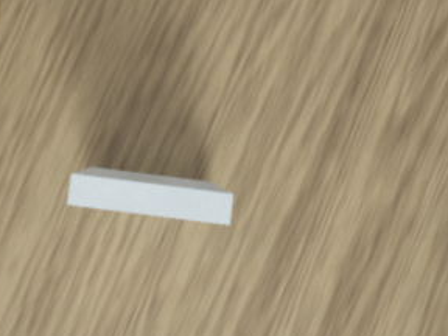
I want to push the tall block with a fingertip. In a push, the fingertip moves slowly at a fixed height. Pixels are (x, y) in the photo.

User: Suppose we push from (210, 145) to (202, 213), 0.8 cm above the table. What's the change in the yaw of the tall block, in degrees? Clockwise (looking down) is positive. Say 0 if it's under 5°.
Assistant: 31
